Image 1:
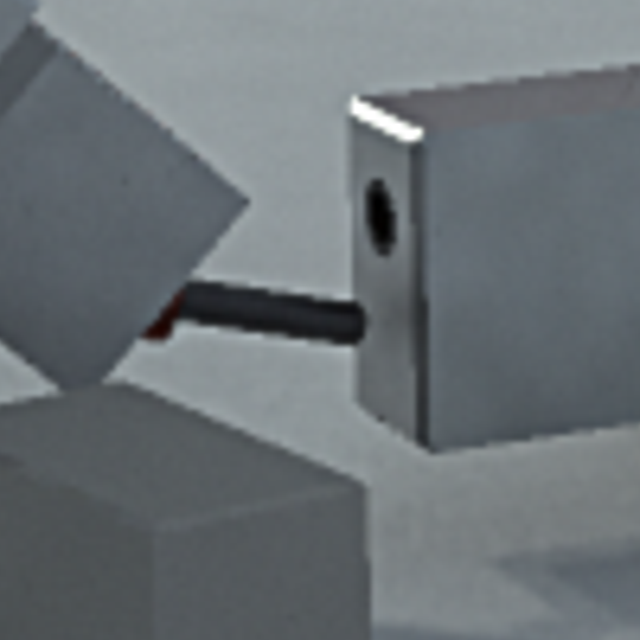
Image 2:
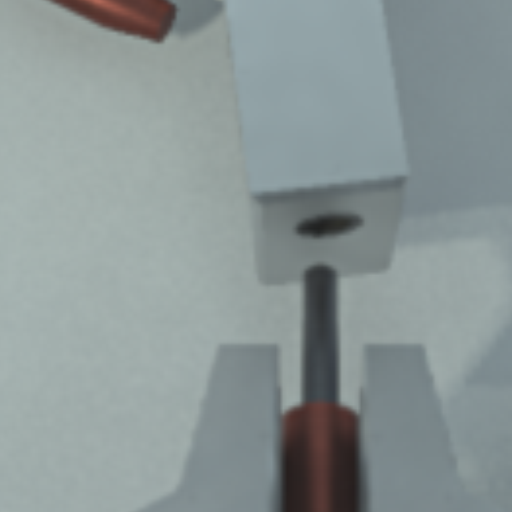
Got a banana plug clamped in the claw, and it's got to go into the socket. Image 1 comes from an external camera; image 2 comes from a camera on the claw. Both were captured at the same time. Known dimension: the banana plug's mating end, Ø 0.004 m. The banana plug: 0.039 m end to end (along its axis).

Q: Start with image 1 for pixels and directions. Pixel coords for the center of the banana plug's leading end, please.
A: (361, 325)

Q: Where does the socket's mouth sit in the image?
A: (380, 217)

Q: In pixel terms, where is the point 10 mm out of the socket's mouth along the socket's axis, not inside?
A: (276, 231)

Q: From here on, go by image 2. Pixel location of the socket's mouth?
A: (329, 225)

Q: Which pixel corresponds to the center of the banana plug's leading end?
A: (320, 270)

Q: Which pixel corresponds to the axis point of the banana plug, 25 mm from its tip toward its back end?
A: (320, 480)

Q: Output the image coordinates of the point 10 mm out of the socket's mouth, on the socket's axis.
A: (342, 317)

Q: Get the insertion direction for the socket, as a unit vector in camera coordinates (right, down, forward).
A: [-0.13, -0.95, 0.27]

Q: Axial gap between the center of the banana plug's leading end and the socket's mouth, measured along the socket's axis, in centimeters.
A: 0.16 cm

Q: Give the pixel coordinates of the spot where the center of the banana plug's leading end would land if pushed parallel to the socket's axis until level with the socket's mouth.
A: (318, 256)

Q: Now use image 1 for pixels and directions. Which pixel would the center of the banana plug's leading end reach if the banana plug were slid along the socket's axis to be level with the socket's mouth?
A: (378, 323)

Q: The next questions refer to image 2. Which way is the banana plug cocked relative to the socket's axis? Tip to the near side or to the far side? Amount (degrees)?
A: far side, 14.0°

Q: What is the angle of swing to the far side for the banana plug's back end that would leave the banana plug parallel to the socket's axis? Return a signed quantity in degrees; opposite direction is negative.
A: 14.0

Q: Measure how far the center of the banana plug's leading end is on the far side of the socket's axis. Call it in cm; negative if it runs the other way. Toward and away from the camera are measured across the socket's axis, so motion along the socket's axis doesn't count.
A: 0.98

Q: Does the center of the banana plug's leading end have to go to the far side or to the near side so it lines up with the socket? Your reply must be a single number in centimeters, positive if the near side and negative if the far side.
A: 0.98

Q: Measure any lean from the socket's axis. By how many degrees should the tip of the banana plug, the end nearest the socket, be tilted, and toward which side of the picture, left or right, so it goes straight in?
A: 6.6° to the left

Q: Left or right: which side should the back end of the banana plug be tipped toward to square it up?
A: Right
